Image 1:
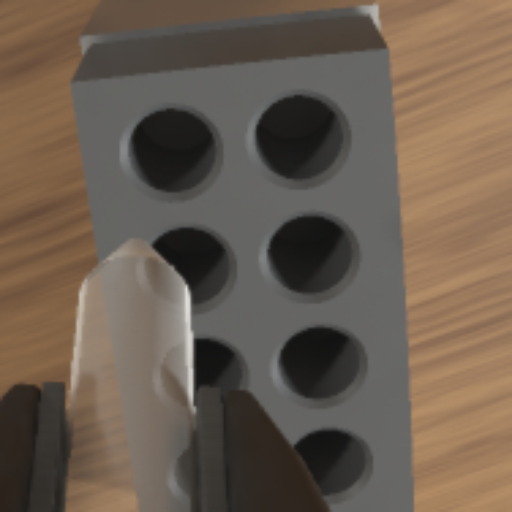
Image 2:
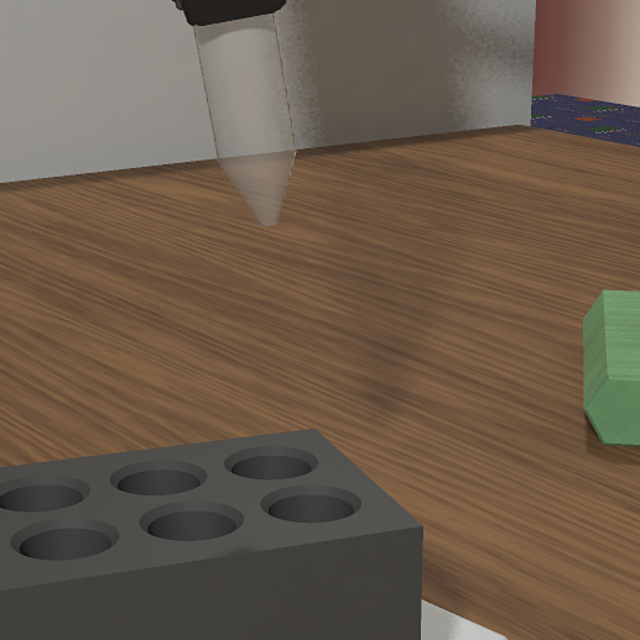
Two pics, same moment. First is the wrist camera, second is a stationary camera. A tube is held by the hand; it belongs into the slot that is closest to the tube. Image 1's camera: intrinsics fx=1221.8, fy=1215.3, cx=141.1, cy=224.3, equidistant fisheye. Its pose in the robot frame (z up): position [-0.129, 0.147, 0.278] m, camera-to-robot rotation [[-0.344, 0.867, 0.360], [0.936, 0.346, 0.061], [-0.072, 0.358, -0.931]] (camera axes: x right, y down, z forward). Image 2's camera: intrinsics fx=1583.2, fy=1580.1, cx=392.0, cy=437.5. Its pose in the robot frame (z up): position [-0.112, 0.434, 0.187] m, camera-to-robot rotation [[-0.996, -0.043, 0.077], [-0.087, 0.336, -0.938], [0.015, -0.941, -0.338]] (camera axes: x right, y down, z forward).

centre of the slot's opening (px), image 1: [171, 153]
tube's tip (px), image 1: [136, 249]
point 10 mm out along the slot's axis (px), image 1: [168, 172]
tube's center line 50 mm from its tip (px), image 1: [128, 509]
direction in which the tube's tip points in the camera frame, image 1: [0.01, -0.51, 0.86]
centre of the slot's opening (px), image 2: [271, 462]
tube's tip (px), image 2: [269, 223]
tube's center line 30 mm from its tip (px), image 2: [240, 56]
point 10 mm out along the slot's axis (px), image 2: [270, 412]
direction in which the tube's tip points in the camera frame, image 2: [0.14, 0.89, 0.43]
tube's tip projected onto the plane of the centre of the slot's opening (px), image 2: [272, 457]
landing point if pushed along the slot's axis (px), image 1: [156, 149]

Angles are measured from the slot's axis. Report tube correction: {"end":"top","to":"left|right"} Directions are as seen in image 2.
{"end":"top","to":"right"}

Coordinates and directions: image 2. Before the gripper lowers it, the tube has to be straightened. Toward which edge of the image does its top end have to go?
Right

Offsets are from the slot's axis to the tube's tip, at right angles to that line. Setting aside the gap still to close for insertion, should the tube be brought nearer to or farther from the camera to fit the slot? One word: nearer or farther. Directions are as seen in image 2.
nearer

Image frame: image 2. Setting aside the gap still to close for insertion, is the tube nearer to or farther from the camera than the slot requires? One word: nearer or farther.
farther

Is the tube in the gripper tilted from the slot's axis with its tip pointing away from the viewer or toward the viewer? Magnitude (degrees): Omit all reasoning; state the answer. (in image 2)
away, 5 degrees

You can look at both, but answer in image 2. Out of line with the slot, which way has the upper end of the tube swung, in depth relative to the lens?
Toward the lens

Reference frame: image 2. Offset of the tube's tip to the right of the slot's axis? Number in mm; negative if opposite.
0.2
